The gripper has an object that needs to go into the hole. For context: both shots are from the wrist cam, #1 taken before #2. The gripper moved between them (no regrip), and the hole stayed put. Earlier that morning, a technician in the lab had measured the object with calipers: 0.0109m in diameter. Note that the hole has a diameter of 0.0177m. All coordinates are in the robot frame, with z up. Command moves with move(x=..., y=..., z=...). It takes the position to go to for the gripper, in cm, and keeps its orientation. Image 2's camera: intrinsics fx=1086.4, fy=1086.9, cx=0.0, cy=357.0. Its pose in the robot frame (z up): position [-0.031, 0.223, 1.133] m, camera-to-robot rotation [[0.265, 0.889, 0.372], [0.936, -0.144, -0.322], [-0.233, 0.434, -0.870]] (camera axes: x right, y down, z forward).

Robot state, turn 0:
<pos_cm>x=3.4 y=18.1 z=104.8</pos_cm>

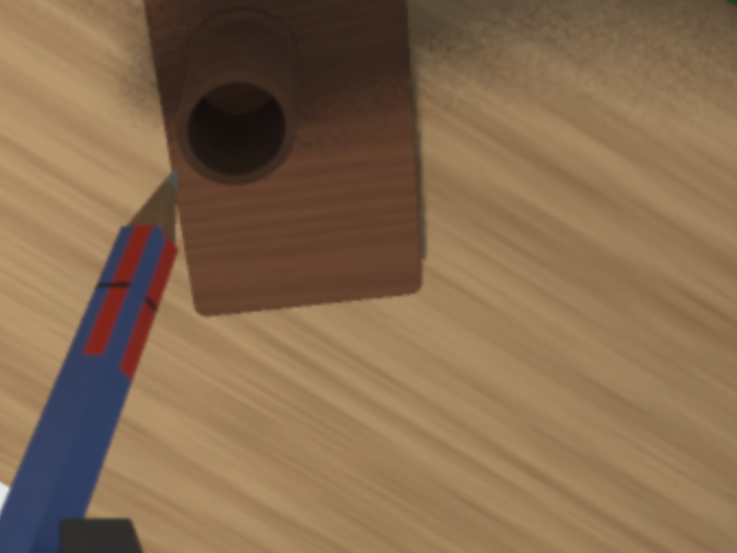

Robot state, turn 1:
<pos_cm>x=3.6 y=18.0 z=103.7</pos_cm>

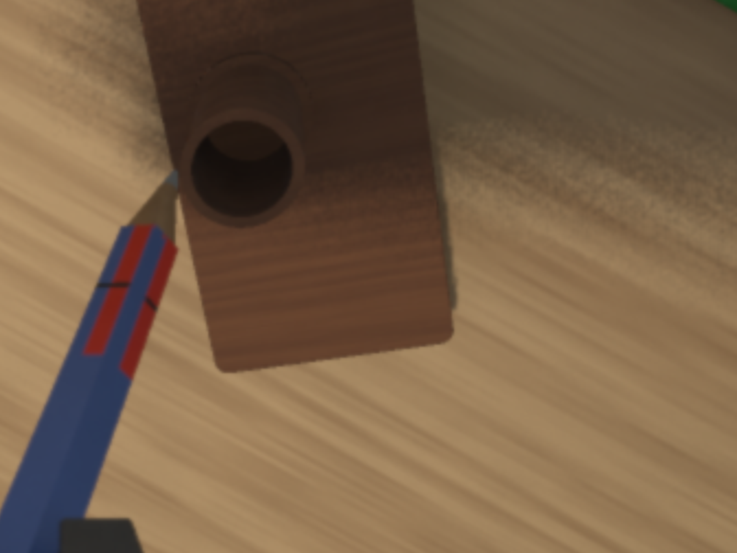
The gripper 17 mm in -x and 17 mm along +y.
move(x=1.9, y=19.7, z=103.7)
